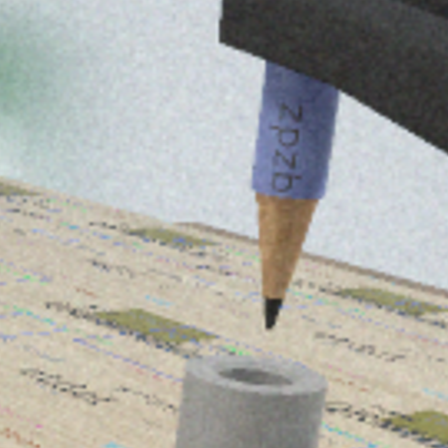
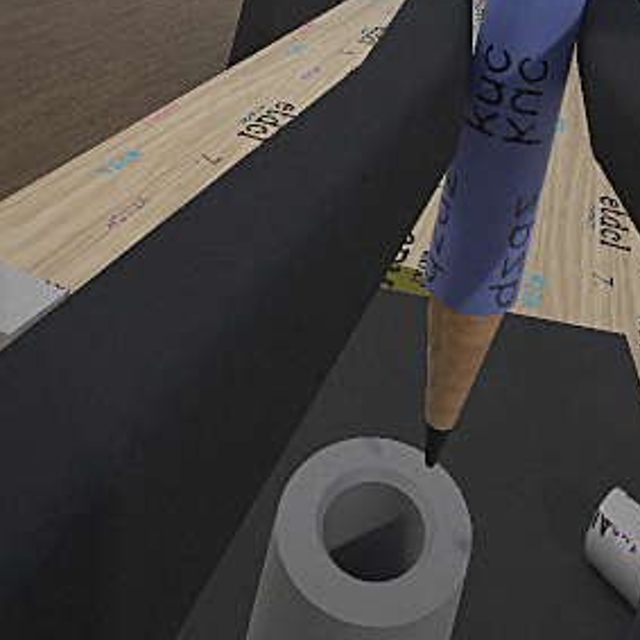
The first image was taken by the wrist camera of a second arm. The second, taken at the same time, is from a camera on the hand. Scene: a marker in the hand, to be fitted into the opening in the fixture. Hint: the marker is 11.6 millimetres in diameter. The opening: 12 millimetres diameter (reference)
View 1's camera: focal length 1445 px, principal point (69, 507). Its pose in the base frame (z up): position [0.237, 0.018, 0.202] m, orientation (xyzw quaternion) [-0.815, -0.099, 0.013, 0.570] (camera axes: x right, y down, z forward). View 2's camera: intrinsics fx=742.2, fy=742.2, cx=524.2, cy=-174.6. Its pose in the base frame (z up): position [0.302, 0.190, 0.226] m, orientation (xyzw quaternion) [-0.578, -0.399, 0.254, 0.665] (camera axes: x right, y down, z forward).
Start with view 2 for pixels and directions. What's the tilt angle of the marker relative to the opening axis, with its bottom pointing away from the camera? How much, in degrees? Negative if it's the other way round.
0

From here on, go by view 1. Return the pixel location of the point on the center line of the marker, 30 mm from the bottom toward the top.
(295, 136)

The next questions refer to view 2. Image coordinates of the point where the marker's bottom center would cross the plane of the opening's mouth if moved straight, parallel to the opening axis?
(417, 514)

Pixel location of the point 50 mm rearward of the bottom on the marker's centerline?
(524, 48)

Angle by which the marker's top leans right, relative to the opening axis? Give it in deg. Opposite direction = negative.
-1

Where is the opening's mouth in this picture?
(376, 520)

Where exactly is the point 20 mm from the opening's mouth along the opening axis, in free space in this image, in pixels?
(418, 349)

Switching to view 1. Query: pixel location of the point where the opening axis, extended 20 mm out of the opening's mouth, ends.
(274, 246)

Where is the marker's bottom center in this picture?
(269, 329)

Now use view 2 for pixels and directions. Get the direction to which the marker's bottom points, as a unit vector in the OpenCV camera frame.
[-0.22, 0.97, -0.01]

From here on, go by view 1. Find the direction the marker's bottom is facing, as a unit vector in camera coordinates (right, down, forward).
[-0.08, 0.93, 0.36]

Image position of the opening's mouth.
(256, 373)

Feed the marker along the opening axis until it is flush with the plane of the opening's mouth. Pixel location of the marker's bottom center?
(264, 366)

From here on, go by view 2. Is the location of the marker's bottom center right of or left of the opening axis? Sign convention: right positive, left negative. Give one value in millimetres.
+4.5

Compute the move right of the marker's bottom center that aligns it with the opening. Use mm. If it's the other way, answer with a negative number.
-4.5

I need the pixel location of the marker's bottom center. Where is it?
(430, 463)

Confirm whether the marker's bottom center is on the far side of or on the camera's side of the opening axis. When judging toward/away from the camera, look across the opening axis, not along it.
far side

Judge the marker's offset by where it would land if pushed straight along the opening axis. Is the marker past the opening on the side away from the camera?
Yes

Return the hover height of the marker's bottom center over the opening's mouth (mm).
6.1 mm

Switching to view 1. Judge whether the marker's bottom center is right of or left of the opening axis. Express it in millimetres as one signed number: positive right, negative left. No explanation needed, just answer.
+1.1

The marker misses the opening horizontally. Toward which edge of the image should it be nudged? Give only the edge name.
left
